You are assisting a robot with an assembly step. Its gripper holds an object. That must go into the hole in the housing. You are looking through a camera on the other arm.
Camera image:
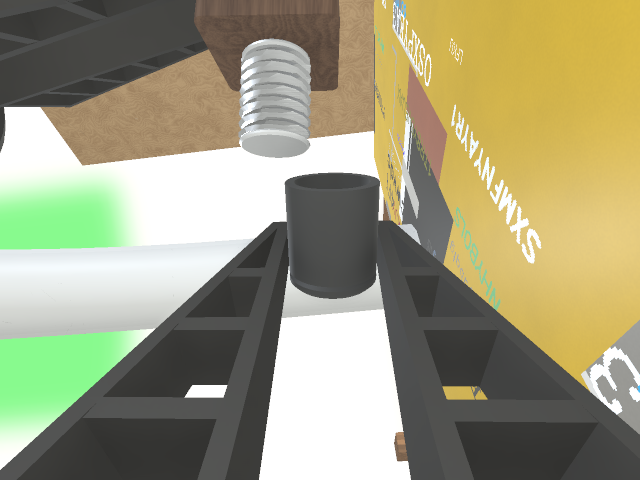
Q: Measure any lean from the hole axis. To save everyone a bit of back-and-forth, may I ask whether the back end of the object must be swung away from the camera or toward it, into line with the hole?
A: Toward
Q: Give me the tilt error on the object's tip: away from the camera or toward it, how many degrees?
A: Toward the camera, 26°
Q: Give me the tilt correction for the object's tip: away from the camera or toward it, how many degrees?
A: Away from the camera, 26°
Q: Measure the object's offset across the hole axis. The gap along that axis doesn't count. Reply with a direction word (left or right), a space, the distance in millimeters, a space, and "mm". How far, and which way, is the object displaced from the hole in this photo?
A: left 12.6 mm
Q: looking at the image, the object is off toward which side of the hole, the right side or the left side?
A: the left side
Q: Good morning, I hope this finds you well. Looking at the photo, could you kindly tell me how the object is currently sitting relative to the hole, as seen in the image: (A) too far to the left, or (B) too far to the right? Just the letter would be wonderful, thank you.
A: A
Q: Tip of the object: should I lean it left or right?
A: Right.
